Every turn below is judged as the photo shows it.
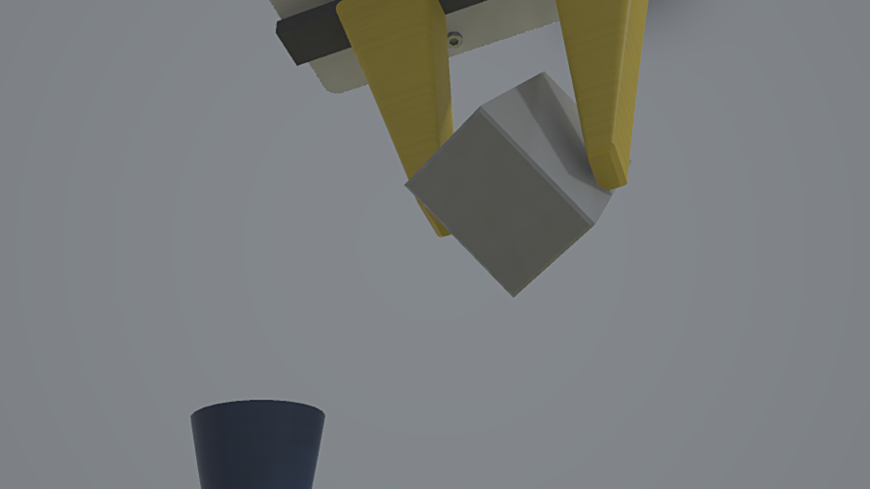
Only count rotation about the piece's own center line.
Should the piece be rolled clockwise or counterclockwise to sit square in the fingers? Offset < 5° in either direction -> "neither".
Clockwise
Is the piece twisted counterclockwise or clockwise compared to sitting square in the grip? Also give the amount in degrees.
27.9° counterclockwise
